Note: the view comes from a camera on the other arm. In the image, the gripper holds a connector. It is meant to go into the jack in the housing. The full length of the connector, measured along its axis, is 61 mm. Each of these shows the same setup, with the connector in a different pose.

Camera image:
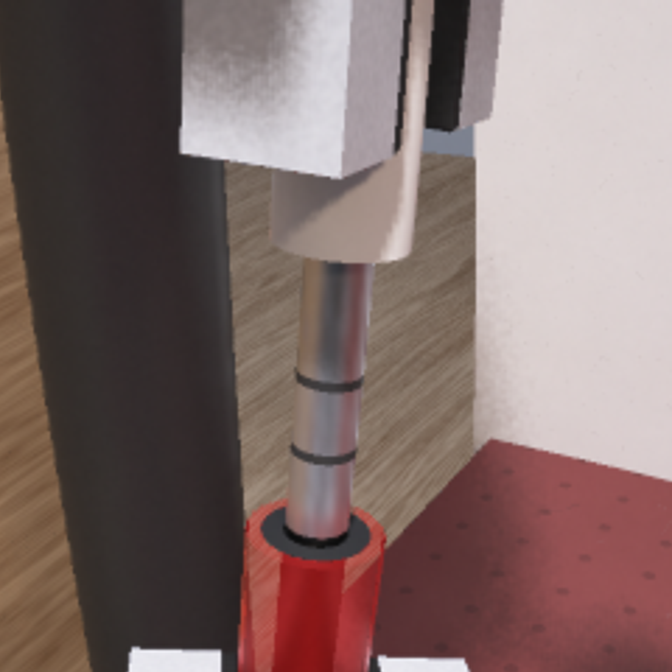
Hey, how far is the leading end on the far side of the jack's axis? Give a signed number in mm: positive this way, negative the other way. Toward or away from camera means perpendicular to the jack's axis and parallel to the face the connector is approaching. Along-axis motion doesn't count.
0

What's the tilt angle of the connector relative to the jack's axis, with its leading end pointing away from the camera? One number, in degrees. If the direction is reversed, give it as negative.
0

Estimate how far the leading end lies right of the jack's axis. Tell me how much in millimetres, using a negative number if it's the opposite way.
0

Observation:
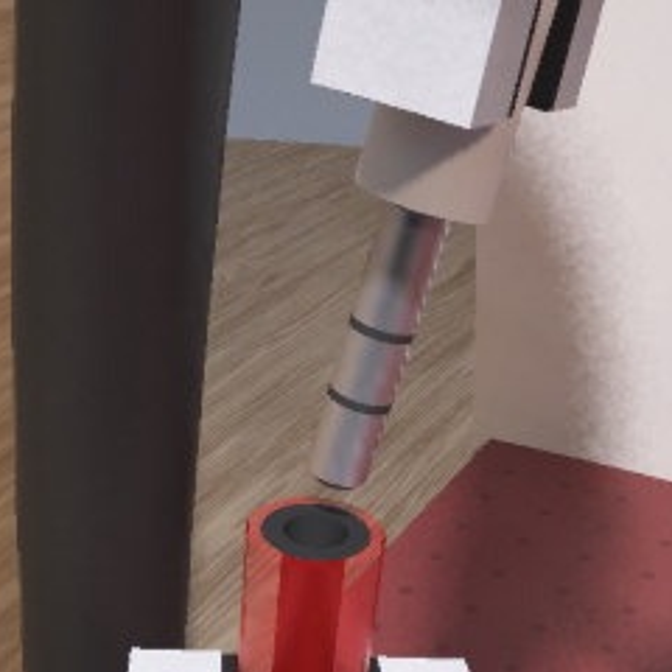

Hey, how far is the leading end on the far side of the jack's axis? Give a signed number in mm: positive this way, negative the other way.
+3

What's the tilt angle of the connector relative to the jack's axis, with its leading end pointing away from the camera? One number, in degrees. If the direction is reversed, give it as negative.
-2

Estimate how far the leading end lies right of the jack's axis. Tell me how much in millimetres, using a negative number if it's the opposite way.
+1

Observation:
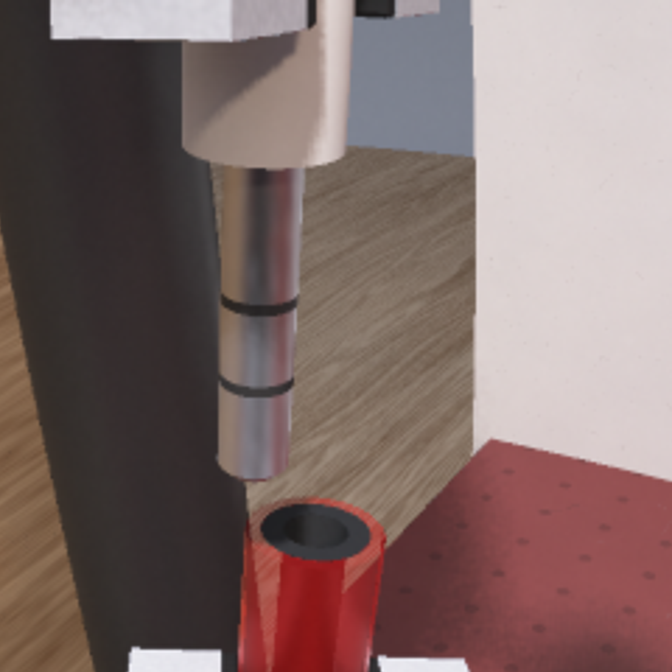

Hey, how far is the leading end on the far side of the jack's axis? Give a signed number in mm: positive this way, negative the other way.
-8

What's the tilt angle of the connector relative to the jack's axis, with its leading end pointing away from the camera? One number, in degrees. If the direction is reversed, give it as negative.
+4

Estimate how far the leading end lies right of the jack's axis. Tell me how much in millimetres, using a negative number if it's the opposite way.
-6

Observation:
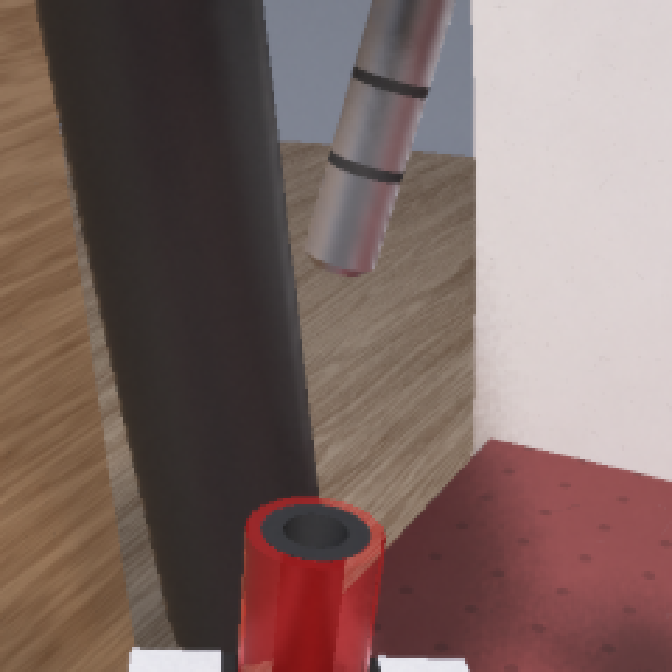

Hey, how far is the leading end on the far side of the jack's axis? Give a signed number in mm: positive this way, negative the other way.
-4

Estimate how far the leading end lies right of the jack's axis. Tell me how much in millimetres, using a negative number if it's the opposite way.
0

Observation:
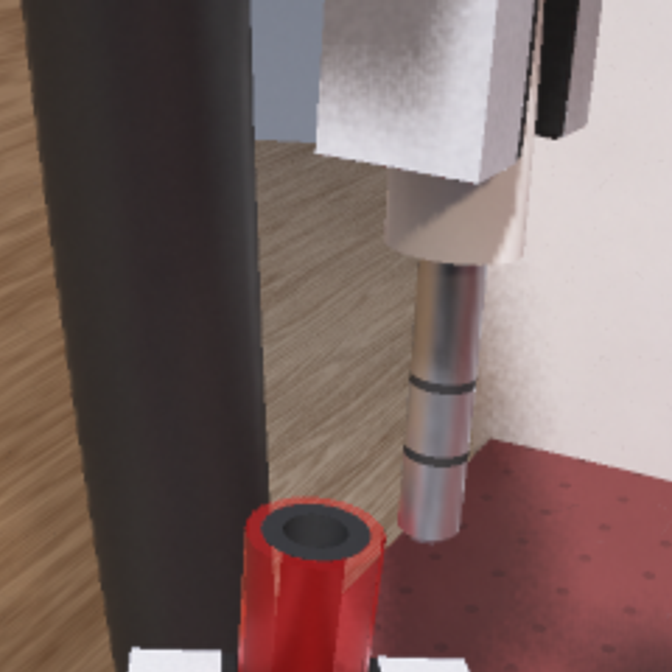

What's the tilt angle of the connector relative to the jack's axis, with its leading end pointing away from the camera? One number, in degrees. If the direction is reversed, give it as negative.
-1

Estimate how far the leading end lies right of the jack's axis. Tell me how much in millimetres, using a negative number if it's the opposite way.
+11

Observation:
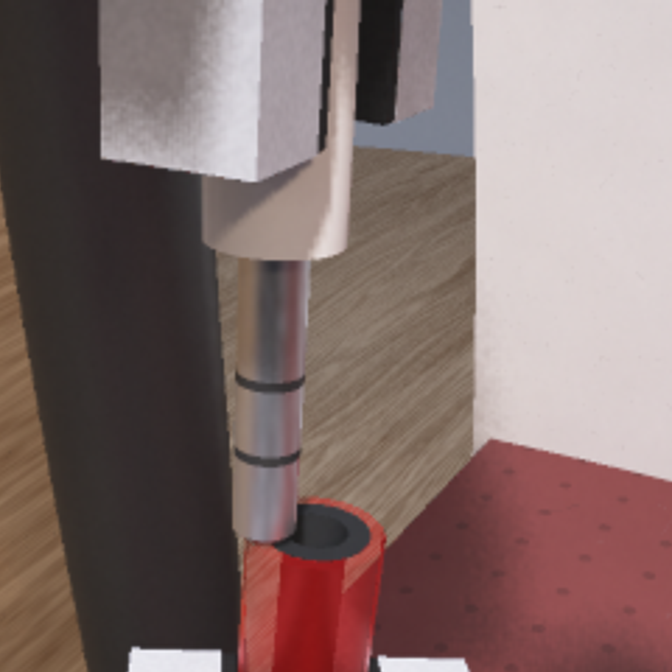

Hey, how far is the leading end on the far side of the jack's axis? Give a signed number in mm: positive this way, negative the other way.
-2

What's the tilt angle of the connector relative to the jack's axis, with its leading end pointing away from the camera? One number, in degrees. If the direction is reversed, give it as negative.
-1

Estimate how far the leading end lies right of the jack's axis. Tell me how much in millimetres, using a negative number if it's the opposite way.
-5

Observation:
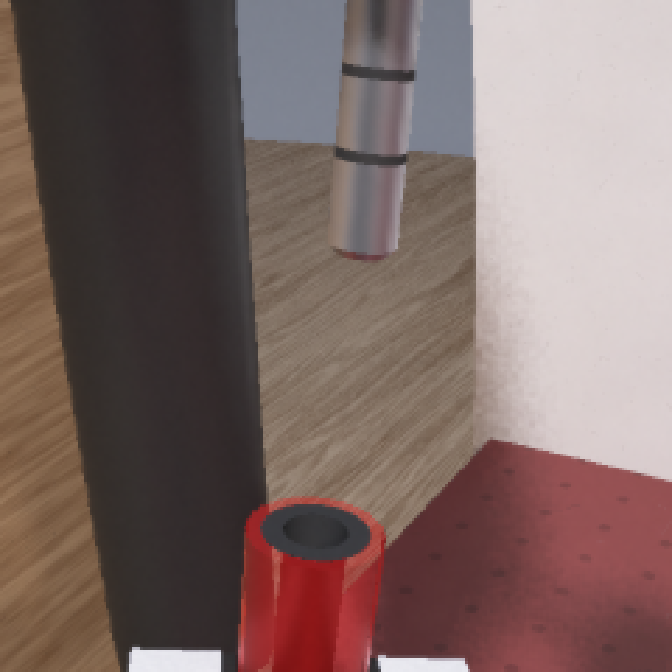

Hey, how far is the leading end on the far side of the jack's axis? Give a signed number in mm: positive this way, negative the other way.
+2

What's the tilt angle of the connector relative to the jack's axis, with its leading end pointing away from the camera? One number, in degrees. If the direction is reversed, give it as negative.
-2

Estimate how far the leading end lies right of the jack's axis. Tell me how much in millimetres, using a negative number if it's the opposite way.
+2

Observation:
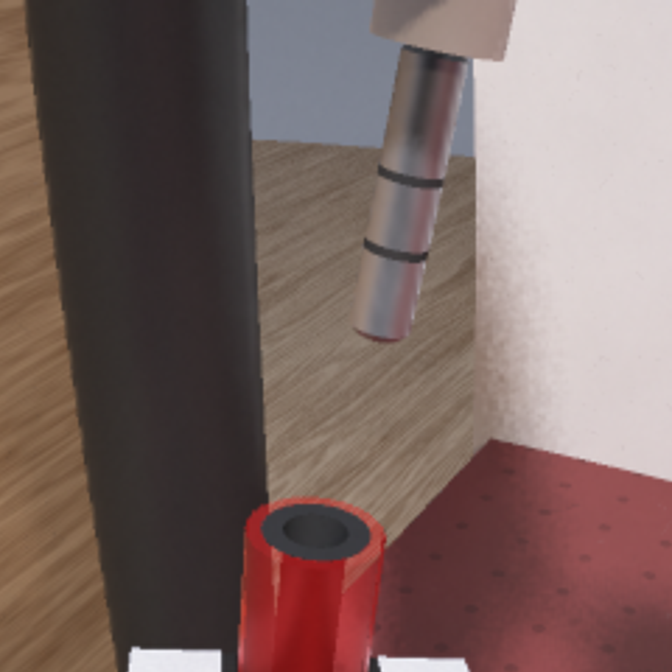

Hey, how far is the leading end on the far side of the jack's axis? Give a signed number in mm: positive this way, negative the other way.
+10

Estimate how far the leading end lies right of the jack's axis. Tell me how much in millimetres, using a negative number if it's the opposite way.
+4
